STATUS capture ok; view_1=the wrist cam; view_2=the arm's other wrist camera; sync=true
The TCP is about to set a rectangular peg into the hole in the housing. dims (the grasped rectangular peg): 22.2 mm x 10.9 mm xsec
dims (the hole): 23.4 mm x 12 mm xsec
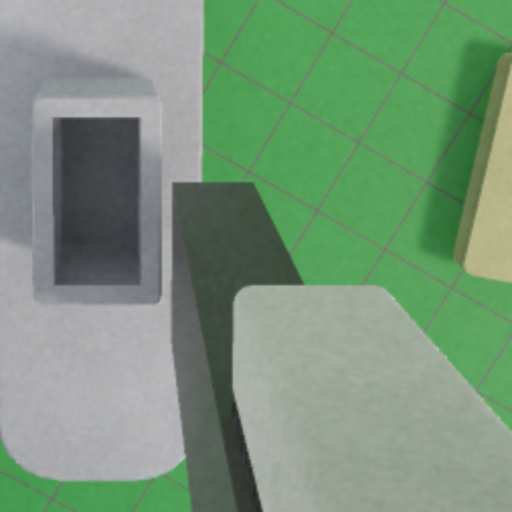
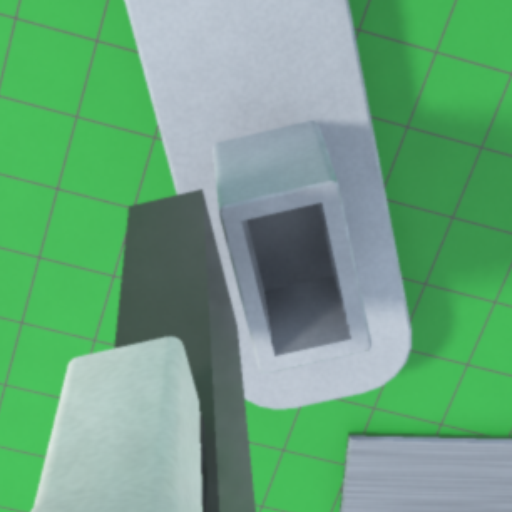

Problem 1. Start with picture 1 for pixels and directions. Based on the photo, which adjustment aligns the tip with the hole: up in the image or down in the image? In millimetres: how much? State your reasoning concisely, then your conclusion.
Tip at (211, 262), hole at (96, 202)
Gap along the axis ≈ 2.6 mm
Pushed straight in, it lands at (210, 257)
Its miss has a component of 54.8 px down in the image
Scale that way ≈ 7.12 px/mm
Offset = 54.8 / 7.12 = 7.7 mm
Answer: Up, 7.7 mm

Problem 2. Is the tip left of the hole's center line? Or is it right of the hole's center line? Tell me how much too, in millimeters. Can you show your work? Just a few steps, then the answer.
Tip at (211, 262), hole at (96, 202)
Gap along the axis ≈ 2.6 mm
Pushed straight in, it lands at (210, 257)
Its miss has a component of 113.4 px right
Scale that way ≈ 7.28 px/mm
Offset = 113.4 / 7.28 = 15.6 mm
Answer: Right, 15.6 mm

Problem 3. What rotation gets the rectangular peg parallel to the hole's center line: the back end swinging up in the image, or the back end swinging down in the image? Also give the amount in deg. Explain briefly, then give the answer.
Tip at (211, 262)
20 mm back along its center line: (226, 317)
If it were straight, that would be at (226, 307)
The difference has a component of 9.6 px down in the image
At about 8.28 px/mm, that's 9.6 / 8.28 = 1.2 mm
Its back end leans asin(1.2 / 20) = 3° that way, so its tip points up in the image
Answer: Up, 3 degrees
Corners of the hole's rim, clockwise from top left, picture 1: (52, 117), (141, 117), (140, 285), (53, 285)
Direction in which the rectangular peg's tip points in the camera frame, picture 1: [0.00, -0.19, 0.98]
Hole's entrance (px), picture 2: (297, 281)
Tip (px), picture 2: (184, 267)
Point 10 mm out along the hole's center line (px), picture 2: (304, 312)
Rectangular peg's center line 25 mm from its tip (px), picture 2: (185, 342)
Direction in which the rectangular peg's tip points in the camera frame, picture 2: [-0.01, -0.39, 0.92]
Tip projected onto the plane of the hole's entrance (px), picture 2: (183, 259)

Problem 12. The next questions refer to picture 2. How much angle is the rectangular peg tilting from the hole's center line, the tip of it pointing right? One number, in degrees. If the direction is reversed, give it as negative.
0
